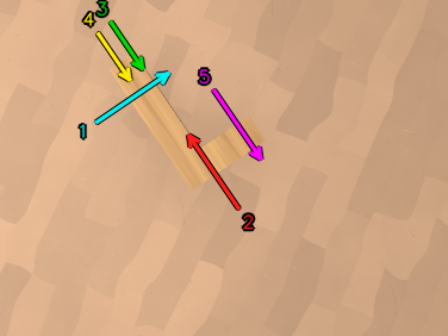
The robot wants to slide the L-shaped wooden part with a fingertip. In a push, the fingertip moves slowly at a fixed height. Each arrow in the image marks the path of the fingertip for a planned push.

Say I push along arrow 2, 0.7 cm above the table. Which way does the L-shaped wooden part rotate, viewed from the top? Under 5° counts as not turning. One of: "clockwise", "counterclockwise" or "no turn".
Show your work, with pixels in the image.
The push goes from (238, 208) to (189, 135).
In the image, it goes mostly up.
The center of mass is at (184, 129).
The push's line passes through the center of mass.
Pushing up, through the center of mass, slides it with almost no turn.
Answer: no turn
